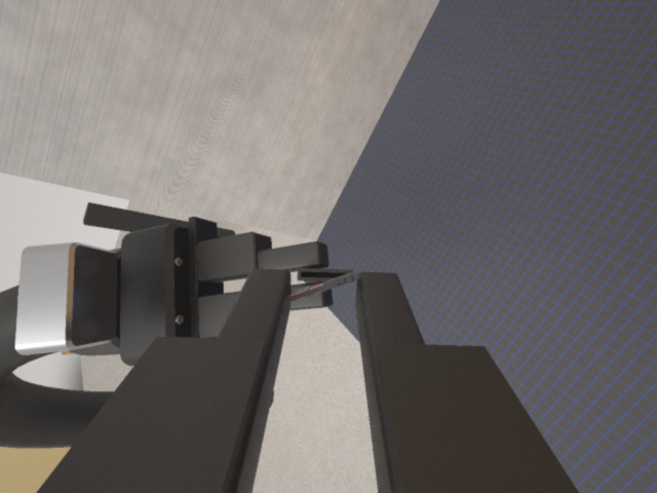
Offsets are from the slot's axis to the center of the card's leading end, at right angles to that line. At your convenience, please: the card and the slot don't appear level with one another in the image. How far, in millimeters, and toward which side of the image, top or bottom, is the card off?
Toward the bottom, 4.5 mm
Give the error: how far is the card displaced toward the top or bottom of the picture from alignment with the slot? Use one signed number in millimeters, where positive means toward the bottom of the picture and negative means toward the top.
+4.5 mm
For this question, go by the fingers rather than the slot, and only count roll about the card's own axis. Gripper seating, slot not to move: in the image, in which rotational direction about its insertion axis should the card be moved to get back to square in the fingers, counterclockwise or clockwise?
Clockwise
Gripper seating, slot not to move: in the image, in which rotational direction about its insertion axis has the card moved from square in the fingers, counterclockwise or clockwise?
Counterclockwise
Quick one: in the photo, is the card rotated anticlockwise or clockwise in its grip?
It's rotated anticlockwise in its grip.
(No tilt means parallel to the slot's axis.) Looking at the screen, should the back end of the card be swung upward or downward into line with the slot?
upward
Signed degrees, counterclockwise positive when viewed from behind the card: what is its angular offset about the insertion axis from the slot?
+20
